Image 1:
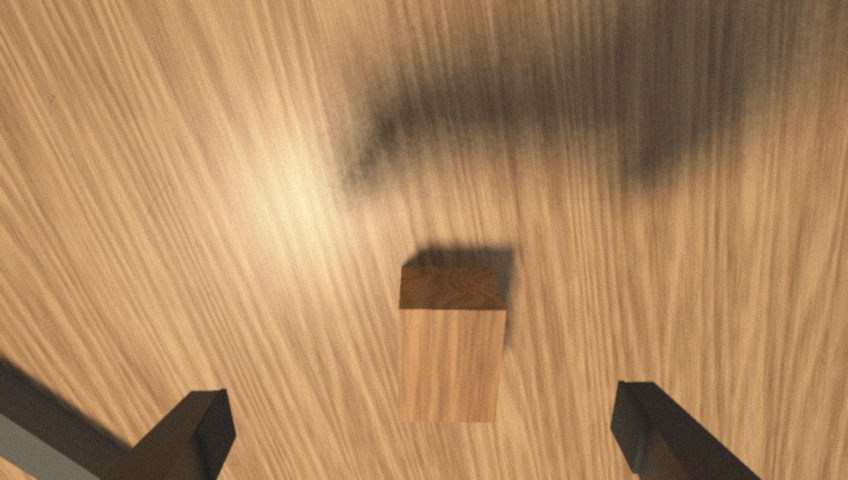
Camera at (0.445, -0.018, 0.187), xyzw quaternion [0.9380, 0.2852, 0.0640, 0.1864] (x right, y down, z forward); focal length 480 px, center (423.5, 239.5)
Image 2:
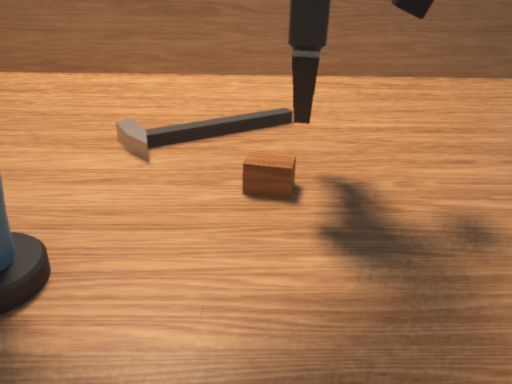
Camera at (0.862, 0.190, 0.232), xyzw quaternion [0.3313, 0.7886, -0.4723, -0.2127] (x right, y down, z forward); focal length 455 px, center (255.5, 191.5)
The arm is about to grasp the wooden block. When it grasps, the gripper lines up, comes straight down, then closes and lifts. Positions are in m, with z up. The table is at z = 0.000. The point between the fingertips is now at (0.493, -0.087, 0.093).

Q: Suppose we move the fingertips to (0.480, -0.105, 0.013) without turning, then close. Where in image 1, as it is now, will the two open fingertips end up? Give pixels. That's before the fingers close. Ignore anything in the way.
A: (254, 285) and (485, 281)

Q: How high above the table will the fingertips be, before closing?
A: 0.013 m

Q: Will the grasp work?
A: No

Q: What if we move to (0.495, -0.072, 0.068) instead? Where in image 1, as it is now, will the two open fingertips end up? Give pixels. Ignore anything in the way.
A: (292, 318) and (621, 311)
